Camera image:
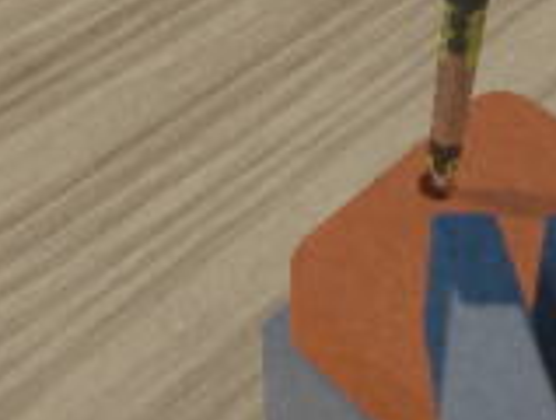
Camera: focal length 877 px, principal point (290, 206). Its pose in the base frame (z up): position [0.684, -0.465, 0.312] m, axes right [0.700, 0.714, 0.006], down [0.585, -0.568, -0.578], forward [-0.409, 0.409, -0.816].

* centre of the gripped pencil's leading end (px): (439, 190)
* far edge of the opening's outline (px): (440, 170)
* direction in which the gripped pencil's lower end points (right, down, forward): [0.10, 0.38, 0.92]
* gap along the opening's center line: 0.3 mm
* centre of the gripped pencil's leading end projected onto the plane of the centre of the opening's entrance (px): (439, 190)

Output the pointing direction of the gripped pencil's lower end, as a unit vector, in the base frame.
[-0.09, 0.23, -0.97]

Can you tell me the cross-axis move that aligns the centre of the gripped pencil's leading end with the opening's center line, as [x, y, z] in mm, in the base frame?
[-1.6, 0.9, 0.0]

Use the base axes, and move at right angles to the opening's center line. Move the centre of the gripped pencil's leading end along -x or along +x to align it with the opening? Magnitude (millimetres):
1.6 mm -x

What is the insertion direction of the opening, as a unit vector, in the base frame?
[0.00, 0.00, -1.00]

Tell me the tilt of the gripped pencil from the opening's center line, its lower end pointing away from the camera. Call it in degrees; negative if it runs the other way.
+14

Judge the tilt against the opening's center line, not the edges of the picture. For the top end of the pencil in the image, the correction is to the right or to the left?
right

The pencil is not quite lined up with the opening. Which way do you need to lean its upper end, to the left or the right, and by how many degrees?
To the right, 2°
